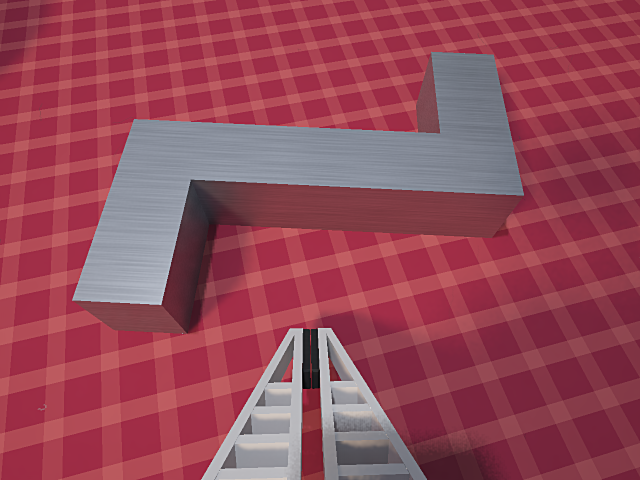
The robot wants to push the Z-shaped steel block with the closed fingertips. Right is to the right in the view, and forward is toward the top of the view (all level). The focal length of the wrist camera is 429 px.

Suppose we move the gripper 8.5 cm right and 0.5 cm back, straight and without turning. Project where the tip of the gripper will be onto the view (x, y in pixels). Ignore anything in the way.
[599, 355]

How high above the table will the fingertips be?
1.1 cm

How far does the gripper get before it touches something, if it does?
All the way

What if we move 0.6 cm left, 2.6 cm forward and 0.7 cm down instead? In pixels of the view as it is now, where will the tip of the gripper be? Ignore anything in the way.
[295, 267]

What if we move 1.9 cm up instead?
[310, 316]

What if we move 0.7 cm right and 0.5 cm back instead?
[333, 354]

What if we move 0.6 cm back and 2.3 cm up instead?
[309, 333]
